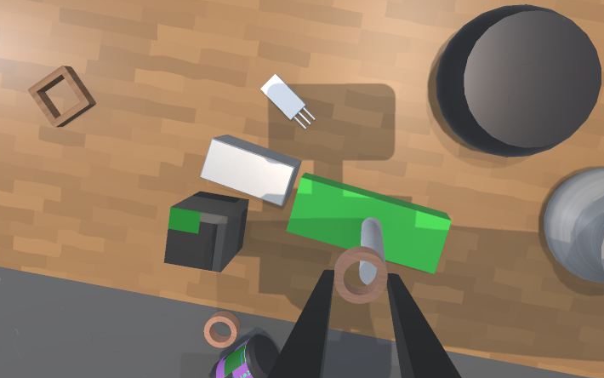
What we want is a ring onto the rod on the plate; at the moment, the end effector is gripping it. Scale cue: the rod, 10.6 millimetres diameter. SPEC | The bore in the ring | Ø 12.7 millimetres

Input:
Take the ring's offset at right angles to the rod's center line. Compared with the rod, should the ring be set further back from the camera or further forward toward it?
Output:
Further back
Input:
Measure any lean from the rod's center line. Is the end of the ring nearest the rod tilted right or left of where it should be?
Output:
left
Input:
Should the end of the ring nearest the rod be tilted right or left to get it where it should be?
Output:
right
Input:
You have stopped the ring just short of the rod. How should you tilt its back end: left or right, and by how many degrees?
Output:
Left, 7.6°
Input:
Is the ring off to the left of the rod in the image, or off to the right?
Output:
It's off to the left.
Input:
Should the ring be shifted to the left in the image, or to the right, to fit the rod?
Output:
It should be shifted to the right.
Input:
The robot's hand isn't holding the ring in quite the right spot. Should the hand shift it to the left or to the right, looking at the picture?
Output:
It should shift it to the right.
